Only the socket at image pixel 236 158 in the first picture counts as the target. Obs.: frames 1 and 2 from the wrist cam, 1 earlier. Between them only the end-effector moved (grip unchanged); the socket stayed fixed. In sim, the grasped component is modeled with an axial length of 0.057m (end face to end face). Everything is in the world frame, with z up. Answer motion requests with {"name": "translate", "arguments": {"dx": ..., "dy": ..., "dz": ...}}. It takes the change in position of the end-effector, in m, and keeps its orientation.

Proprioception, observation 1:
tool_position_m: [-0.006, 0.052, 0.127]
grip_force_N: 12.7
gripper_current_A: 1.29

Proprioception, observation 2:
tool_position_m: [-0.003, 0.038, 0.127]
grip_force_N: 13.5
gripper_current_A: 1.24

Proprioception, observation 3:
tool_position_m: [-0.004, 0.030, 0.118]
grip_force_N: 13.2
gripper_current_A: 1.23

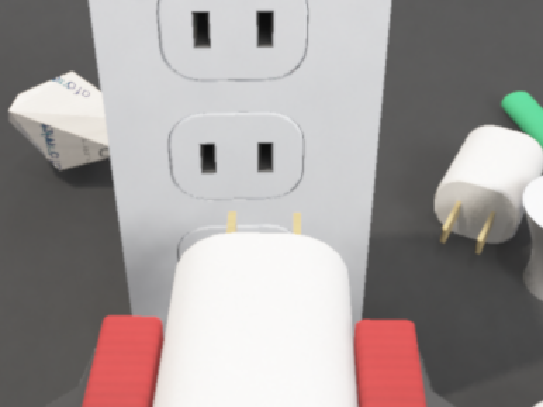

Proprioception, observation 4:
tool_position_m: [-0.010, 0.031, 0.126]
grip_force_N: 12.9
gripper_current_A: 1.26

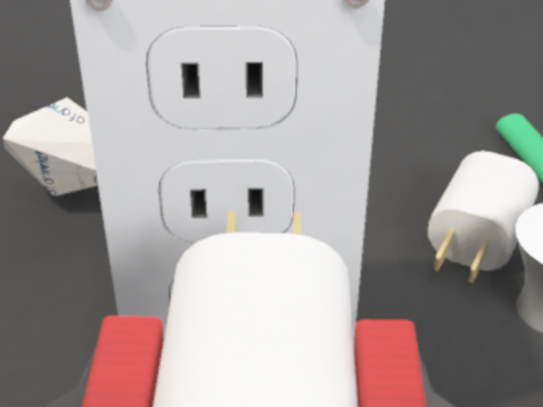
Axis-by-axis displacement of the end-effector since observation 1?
[-0.004, -0.021, -0.001]

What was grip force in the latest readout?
12.9 N

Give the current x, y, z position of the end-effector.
[-0.010, 0.031, 0.126]
